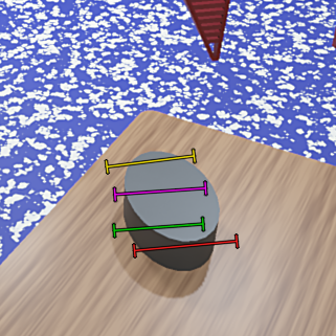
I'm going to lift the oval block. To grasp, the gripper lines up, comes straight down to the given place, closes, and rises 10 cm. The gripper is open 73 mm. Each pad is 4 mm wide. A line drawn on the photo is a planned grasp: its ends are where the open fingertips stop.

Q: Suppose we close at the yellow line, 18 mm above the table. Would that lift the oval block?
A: No.
